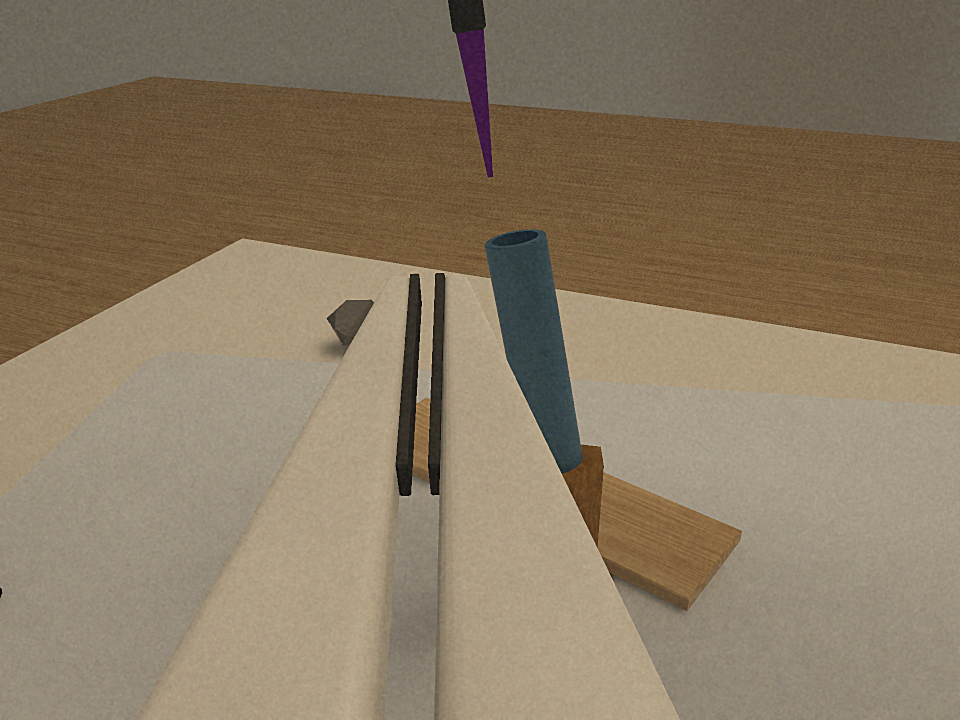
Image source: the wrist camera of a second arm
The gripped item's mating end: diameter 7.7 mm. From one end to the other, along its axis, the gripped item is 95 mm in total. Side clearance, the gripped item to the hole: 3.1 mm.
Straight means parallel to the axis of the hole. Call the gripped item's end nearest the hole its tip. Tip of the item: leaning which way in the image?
Left
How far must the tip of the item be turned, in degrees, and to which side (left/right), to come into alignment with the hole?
2.4 degrees, right
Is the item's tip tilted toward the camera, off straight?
Yes.
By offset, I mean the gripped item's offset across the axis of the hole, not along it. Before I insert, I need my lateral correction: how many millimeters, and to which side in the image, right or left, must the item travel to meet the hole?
3.8 mm, right
